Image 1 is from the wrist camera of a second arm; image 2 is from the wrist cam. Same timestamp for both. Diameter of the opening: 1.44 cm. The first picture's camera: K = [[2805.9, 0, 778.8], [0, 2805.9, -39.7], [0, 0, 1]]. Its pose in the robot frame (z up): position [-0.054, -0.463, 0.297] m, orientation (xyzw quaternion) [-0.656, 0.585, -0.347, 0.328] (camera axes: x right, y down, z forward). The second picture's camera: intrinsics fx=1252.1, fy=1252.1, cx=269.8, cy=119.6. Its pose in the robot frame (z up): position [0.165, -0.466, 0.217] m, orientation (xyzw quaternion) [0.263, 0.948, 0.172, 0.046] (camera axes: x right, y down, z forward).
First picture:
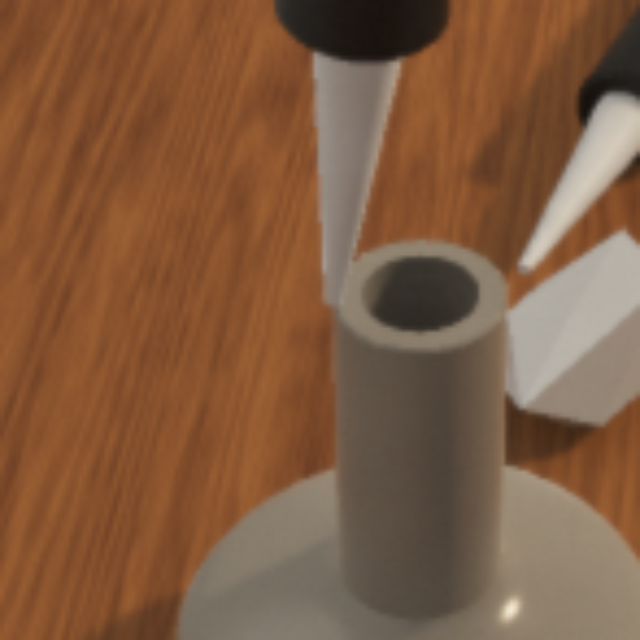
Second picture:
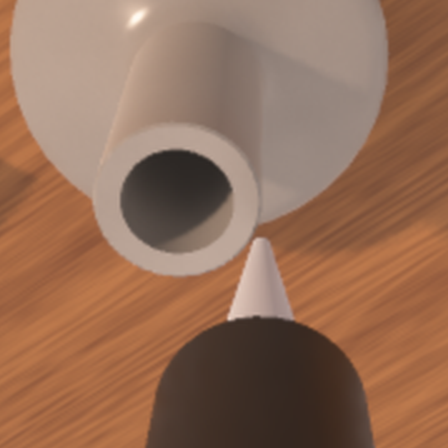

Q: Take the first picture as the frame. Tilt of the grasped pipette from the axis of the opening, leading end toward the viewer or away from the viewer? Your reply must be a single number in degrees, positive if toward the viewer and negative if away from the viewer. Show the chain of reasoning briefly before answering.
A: Leading end at (333, 300)
30 mm back along its center line: (352, 110)
If it were straight, that would be at (329, 96)
The difference has a component of 12.2 px toward the viewer
At about 5.22 px/mm, that's 12.2 / 5.22 = 2.3 mm
Its tail end leans asin(2.3 / 30) = 4° that way, so its leading end points away from the viewer
Final answer: -4
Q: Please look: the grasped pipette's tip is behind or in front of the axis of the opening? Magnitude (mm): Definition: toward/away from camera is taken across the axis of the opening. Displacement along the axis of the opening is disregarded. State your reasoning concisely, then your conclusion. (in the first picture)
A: The first picture: leading end at (333, 300), opening at (420, 293)
The second picture: leading end at (261, 245), opening at (177, 202)
Let g be the gap along the axis, d the offset away from the first picture's camera, and s the offset to the right in the first picture
s ≈ -10.4 mm
In the first picture it looks -0.7 mm out along the axis: 0.77 g + 0.64 d + 0.01 s = -0.7
In the second picture it looks 11.1 mm across the axis (right is positive): -0.61 d - 0.79 s = 11.1
Solving: g = 3.2 mm, d = -4.7 mm
Final answer: 4.7 mm in front
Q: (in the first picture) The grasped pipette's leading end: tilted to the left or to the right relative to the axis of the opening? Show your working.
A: Leading end at (333, 300)
30 mm back along its center line: (352, 110)
If it were straight, that would be at (329, 96)
The difference has a component of 22.5 px to the right
At about 8.93 px/mm, that's 22.5 / 8.93 = 2.5 mm
Its tail end leans asin(2.5 / 30) = 5° that way, so its leading end points to the left
Final answer: left
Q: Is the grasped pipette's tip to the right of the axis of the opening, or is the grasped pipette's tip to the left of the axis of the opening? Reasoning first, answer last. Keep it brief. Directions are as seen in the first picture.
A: Leading end at (333, 300), opening at (420, 293)
Gap along the axis ≈ 3.3 mm
Pushed straight in, it lands at (334, 321)
Its miss has a component of 86.7 px to the left
Scale that way ≈ 8.35 px/mm
Offset = 86.7 / 8.35 = 10.4 mm
Final answer: left
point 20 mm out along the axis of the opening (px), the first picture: (421, 162)
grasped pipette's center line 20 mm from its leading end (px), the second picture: (261, 307)
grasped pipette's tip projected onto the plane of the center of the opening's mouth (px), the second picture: (261, 234)
